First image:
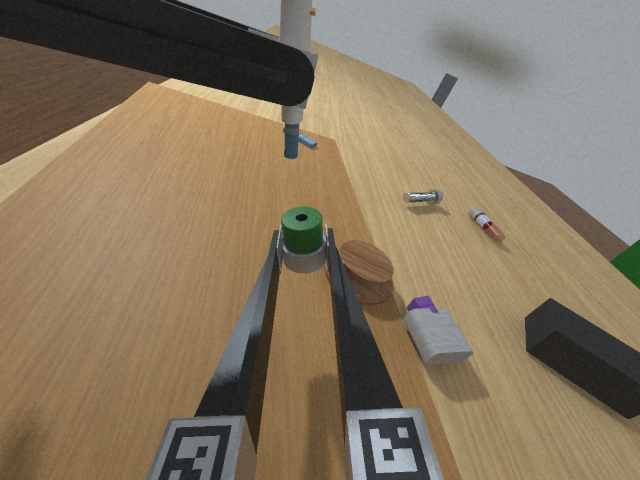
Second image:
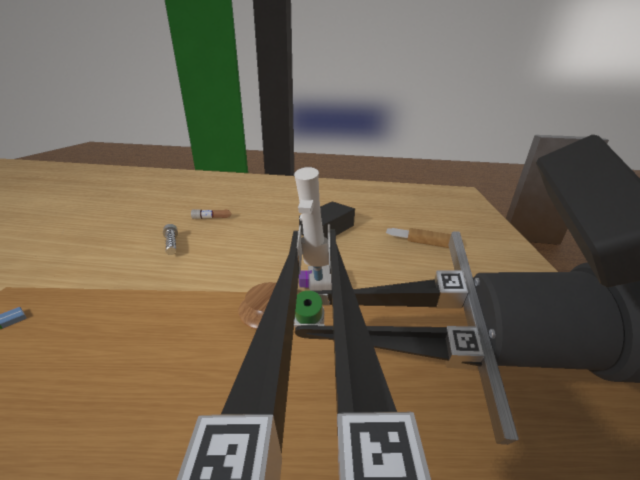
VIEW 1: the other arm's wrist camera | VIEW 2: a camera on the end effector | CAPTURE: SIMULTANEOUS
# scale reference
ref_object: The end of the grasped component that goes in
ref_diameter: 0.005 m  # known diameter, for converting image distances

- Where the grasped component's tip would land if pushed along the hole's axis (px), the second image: [319, 305]
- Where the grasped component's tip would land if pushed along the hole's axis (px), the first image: [297, 227]
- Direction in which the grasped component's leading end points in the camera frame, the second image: [0.07, 0.74, 0.67]

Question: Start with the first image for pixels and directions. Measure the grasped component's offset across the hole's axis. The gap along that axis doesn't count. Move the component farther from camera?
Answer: Yes

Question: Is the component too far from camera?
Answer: No

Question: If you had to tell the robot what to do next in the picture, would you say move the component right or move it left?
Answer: I'd say move it right.

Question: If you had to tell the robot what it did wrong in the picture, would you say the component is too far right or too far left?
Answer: I'd say it's too far left.
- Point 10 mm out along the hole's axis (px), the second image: [307, 294]

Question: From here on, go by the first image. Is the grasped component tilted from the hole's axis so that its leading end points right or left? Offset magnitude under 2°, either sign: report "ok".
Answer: Left
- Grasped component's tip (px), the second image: [318, 277]
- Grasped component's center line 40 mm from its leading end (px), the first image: [295, 21]
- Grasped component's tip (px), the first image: [290, 156]
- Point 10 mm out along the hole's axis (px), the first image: [300, 198]
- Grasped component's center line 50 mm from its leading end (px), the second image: [310, 204]

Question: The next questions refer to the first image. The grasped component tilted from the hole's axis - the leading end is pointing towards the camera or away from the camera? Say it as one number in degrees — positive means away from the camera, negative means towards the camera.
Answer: -4

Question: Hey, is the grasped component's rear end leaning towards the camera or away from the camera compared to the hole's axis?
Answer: Away
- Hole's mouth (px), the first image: [301, 217]
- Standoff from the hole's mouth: 33.0 mm
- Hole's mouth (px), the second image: [307, 302]

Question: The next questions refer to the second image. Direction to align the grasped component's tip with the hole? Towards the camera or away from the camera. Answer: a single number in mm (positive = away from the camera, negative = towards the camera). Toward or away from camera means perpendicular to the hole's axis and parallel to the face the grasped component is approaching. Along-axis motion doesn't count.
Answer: 2.6

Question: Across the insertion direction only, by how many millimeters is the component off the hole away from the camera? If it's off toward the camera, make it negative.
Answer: -2.6 mm
